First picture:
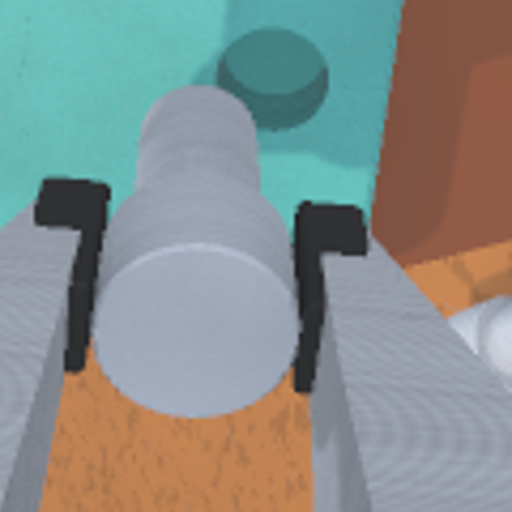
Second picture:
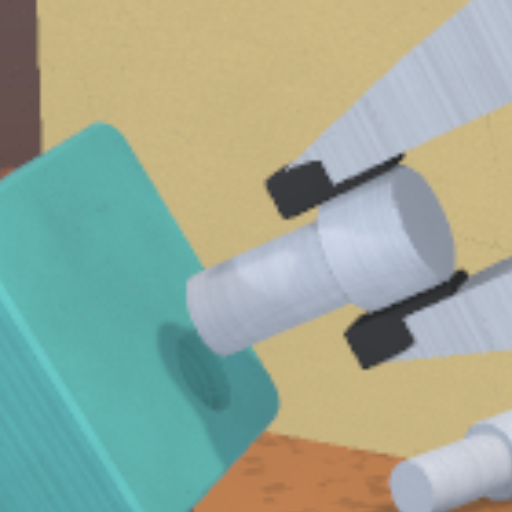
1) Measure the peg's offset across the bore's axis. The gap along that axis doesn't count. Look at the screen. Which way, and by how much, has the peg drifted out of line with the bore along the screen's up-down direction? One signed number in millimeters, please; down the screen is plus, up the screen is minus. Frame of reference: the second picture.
-9.6 mm

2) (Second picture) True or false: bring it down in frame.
True

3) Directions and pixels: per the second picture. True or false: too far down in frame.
False

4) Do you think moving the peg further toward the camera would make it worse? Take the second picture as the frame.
Yes

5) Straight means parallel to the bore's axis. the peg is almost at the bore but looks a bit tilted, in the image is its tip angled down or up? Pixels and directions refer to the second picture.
its tip is angled up.

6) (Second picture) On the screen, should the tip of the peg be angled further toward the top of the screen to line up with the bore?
No

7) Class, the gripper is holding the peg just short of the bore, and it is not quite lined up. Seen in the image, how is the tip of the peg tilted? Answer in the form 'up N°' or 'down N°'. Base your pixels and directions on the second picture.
up 4°
